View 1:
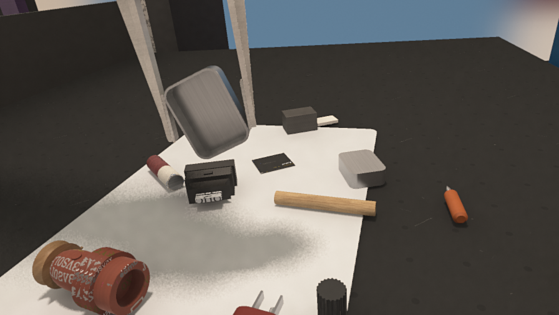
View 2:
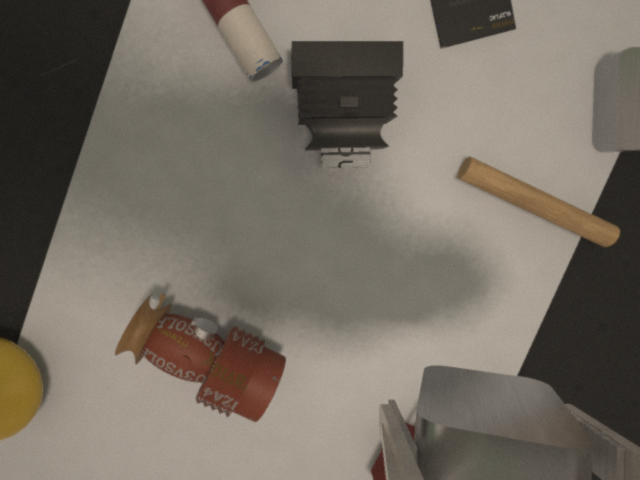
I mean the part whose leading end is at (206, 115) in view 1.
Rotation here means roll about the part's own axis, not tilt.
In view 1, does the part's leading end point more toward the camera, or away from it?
Toward
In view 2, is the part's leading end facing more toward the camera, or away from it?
Away
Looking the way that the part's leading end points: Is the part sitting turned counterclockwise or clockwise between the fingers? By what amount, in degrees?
Clockwise, 17.0°
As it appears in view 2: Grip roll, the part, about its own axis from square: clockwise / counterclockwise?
Clockwise
